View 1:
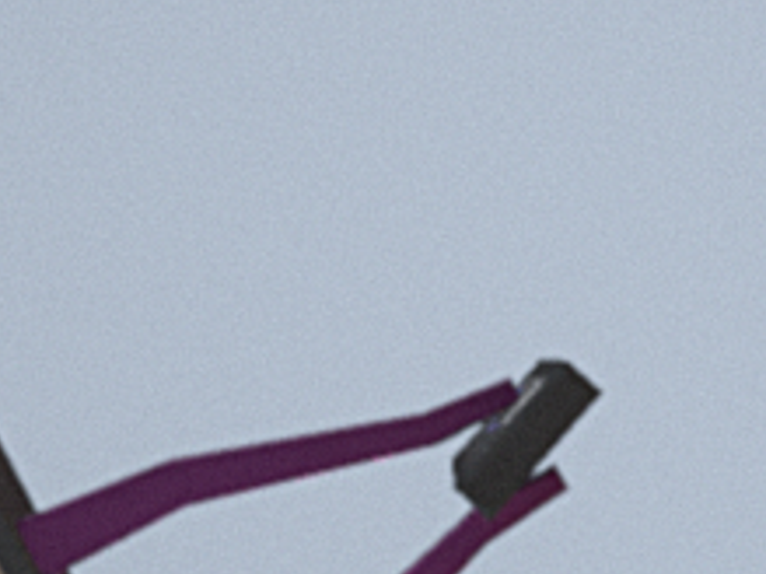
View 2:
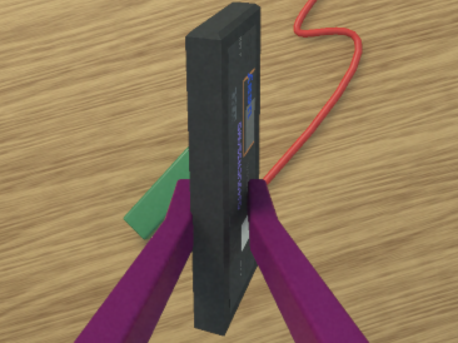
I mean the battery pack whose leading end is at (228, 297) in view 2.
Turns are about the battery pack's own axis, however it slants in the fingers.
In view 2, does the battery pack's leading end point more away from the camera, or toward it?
away
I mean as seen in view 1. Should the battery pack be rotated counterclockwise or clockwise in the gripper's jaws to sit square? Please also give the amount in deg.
clockwise, 20.5 degrees
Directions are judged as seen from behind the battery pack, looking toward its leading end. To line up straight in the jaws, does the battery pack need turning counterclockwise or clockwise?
counterclockwise
